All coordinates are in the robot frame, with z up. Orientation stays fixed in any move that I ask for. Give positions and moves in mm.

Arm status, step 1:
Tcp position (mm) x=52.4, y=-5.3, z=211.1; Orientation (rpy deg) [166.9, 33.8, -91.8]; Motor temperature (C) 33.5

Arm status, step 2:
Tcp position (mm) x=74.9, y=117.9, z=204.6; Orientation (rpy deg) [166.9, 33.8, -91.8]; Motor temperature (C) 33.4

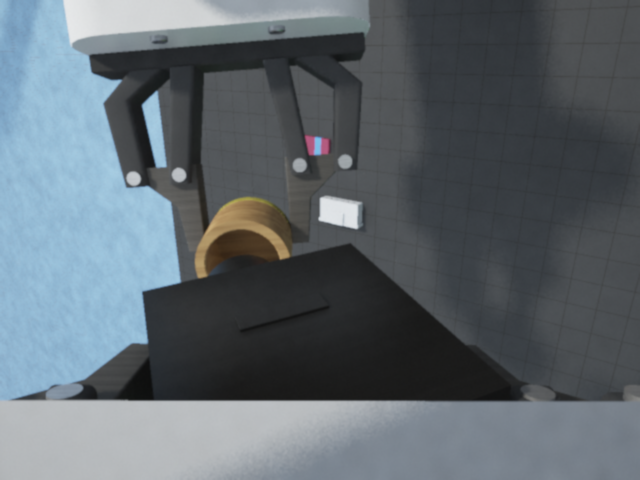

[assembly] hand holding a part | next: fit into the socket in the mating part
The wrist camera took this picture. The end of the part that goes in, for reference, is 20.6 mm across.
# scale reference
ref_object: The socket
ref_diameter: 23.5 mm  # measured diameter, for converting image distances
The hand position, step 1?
x=52.4, y=-5.3, z=211.1
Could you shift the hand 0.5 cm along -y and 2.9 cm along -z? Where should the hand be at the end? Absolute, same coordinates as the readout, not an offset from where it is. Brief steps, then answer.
Now at x=74.9, y=117.9, z=204.6
Move by x=0.0, y=-5.0, z=-29.0
x: 74.9 + 0.0 = 74.9
y: 117.9 - 5.0 = 112.9
z: 204.6 - 29.0 = 175.6
Answer: x=74.9, y=112.9, z=175.6
